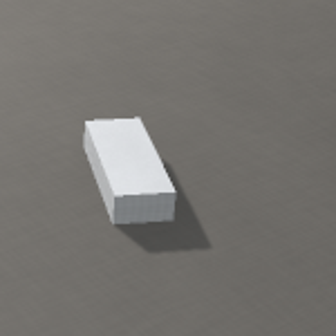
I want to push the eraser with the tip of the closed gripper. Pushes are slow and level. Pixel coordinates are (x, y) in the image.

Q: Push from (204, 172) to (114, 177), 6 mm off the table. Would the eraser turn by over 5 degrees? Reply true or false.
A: true
